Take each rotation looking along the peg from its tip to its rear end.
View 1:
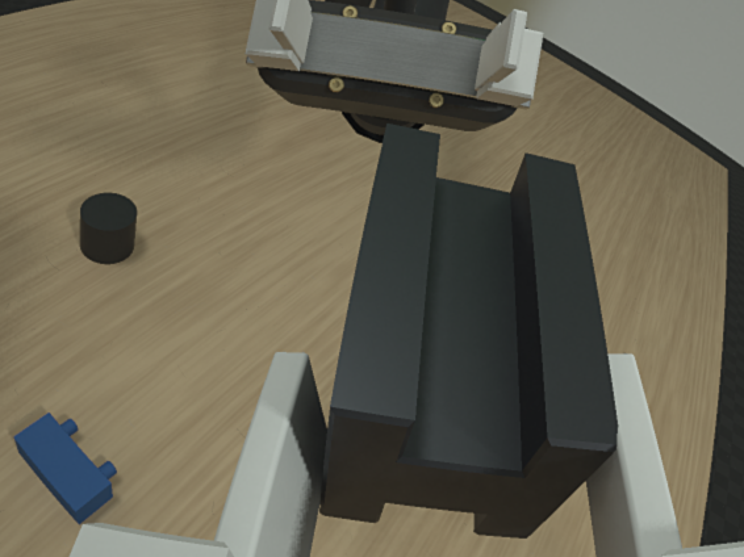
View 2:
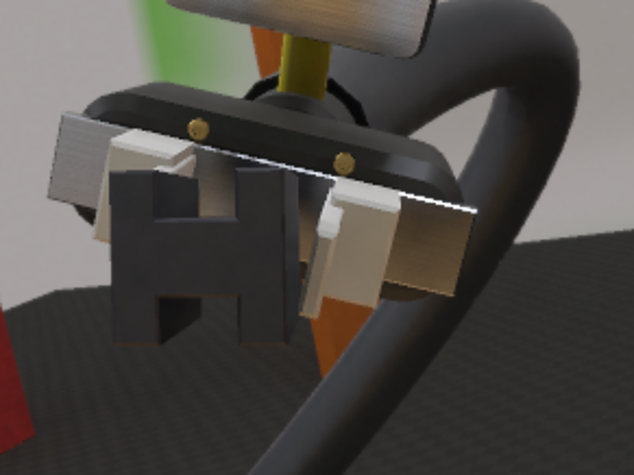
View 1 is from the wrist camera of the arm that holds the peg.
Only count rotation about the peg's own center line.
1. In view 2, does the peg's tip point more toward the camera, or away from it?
toward
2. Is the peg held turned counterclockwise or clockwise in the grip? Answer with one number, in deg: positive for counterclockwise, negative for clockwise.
14
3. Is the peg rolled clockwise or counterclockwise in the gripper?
counterclockwise
